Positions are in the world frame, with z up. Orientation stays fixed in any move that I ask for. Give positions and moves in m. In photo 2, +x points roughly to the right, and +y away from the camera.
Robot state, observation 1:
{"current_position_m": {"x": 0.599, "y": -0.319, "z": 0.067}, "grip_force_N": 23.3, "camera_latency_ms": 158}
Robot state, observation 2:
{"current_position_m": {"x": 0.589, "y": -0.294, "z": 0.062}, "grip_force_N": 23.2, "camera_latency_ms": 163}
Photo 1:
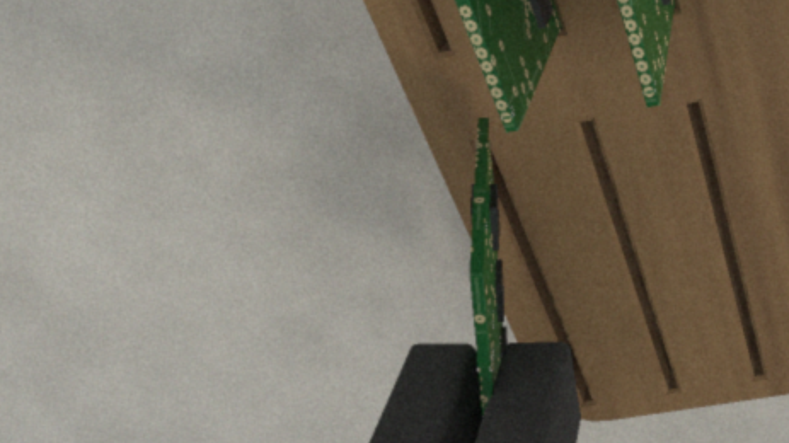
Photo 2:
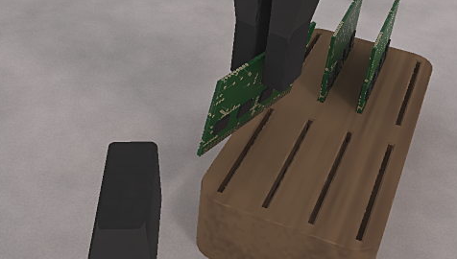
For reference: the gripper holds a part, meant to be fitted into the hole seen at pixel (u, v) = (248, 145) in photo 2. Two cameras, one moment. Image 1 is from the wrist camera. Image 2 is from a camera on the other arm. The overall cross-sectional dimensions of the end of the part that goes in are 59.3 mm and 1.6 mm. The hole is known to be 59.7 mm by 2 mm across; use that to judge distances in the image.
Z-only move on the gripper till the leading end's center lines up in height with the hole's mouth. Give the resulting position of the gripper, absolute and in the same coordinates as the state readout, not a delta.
{"x": 0.589, "y": -0.294, "z": 0.057}
